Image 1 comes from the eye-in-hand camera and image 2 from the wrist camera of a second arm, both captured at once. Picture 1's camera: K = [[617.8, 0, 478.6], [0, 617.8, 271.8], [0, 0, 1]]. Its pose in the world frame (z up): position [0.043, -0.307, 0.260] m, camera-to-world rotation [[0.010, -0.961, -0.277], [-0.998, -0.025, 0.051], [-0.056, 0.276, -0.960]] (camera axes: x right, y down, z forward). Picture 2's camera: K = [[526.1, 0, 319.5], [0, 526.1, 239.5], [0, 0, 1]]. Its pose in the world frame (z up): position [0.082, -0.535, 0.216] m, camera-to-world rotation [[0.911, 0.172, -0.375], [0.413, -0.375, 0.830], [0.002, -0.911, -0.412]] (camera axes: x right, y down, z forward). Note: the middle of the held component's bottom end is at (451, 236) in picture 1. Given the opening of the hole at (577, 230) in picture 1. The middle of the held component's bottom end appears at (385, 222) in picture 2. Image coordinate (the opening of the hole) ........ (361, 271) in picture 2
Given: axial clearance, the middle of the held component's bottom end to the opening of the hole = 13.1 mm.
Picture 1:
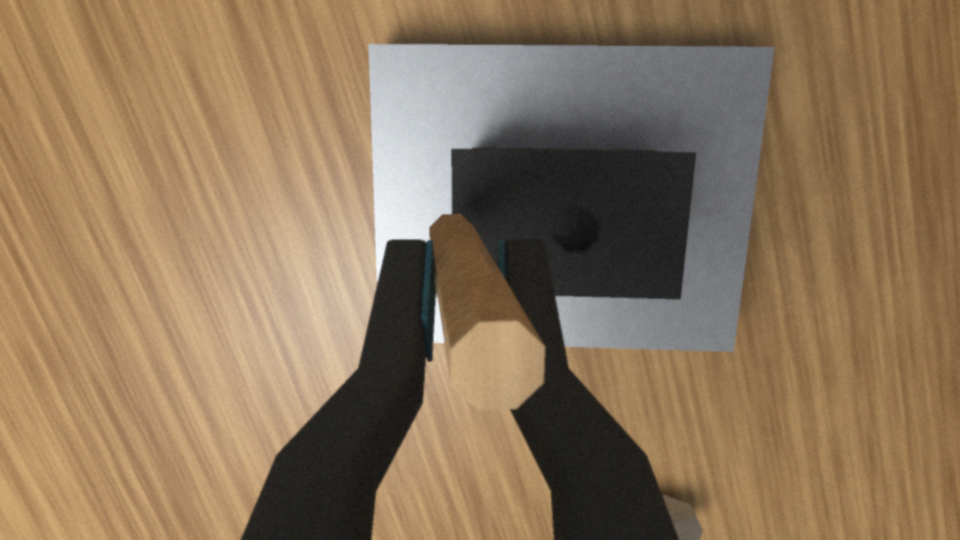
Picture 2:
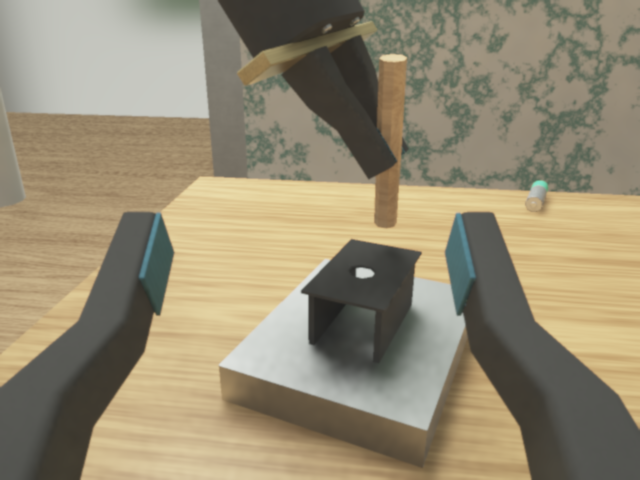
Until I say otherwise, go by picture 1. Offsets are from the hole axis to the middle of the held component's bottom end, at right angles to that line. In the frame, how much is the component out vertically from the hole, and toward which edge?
1.0 mm, toward the top edge

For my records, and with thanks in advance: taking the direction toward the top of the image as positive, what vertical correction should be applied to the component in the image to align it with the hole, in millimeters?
-1.0 mm

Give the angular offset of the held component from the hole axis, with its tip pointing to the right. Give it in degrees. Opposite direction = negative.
-9

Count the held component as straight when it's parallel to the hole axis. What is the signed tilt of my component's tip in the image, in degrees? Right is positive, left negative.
-9°

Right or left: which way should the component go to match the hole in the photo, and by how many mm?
Right, 32.0 mm

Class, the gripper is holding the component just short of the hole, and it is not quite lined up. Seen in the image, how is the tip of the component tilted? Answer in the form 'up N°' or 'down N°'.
down 2°
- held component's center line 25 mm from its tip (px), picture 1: (459, 258)
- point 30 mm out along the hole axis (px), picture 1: (590, 259)
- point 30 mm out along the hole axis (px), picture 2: (364, 212)
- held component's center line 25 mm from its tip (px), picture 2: (387, 179)
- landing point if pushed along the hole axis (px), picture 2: (384, 245)
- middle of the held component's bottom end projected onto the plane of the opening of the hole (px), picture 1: (456, 225)

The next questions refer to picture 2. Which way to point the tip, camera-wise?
Toward the camera.

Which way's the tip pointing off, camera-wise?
Away from the camera.

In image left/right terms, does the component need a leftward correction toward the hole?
Yes
